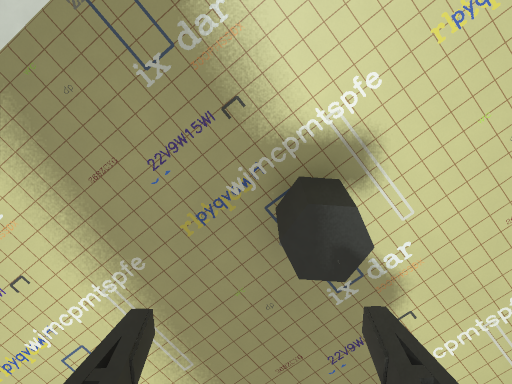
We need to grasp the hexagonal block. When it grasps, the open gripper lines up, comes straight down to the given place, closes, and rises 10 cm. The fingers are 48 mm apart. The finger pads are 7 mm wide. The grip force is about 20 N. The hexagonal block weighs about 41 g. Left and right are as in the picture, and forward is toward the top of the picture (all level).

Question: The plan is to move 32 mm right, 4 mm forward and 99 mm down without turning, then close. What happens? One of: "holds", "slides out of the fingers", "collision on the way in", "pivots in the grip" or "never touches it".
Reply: never touches it
